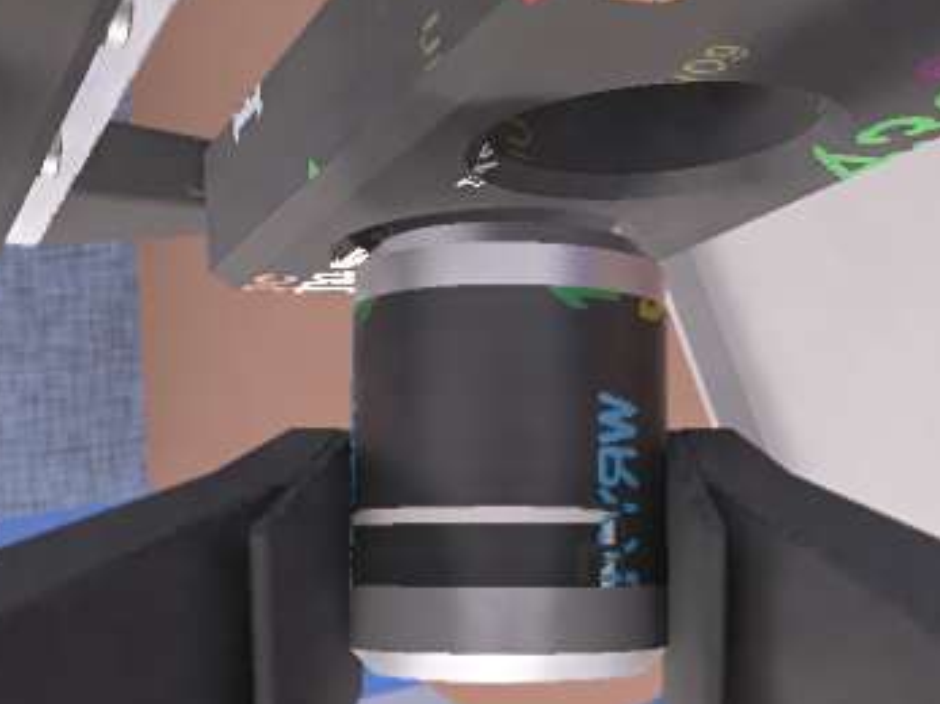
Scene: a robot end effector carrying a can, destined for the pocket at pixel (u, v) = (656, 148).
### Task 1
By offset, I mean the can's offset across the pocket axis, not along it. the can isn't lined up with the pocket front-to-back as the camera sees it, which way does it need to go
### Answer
back, away from the camera

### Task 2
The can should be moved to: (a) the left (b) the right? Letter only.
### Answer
b

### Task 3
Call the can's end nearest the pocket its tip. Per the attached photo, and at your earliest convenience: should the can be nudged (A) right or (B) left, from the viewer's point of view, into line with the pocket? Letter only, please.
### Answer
A

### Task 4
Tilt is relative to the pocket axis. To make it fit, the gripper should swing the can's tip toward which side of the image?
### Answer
Left
